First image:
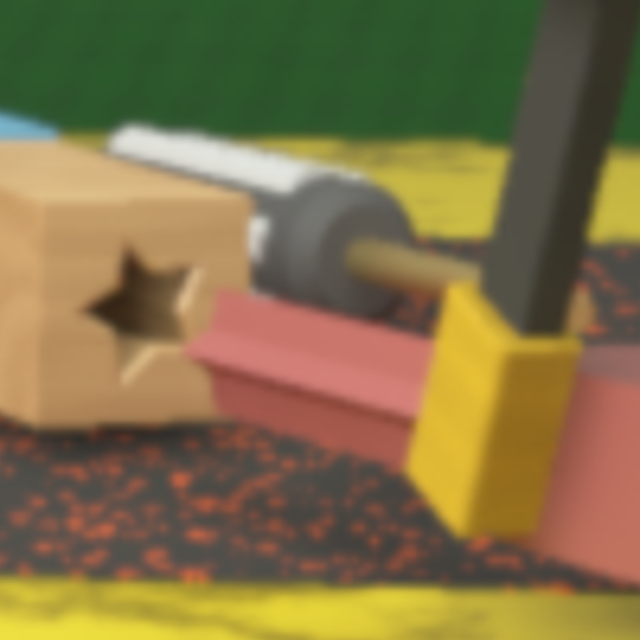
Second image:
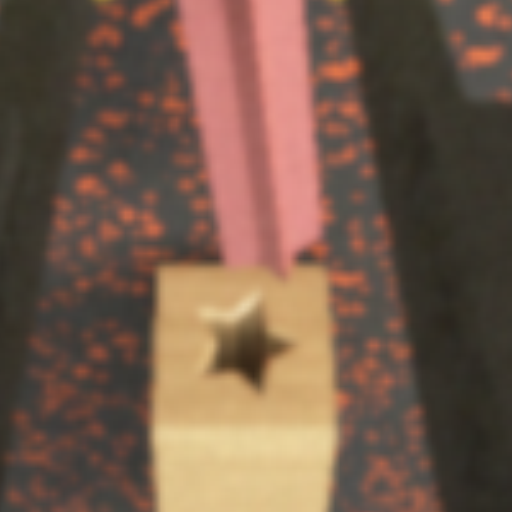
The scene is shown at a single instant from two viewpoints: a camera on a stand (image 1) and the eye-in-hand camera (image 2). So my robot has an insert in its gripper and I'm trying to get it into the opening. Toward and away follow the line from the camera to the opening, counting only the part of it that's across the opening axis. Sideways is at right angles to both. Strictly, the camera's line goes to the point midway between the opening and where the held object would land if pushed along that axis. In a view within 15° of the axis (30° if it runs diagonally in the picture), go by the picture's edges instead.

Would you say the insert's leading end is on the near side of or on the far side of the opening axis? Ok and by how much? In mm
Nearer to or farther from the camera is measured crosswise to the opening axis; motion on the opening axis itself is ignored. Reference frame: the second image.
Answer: 0.0 mm

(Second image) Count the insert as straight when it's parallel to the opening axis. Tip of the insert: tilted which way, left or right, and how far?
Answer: 5° to the right
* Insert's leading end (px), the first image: (233, 348)
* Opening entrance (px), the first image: (145, 310)
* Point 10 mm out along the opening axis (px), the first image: (179, 322)
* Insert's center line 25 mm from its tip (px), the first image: (347, 379)
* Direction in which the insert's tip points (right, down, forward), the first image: [-0.50, 0.01, 0.87]
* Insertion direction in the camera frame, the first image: [-0.41, 0.01, 0.91]
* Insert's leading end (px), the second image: (269, 238)
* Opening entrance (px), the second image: (243, 342)
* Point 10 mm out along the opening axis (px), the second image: (244, 312)
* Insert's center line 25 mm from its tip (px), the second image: (255, 141)
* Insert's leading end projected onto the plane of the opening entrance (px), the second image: (264, 343)
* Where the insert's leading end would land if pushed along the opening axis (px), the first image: (121, 310)

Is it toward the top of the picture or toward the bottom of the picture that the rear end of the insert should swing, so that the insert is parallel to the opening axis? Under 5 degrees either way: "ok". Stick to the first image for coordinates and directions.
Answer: ok

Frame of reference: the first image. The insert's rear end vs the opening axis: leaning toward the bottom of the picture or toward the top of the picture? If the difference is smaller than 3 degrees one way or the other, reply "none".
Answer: none
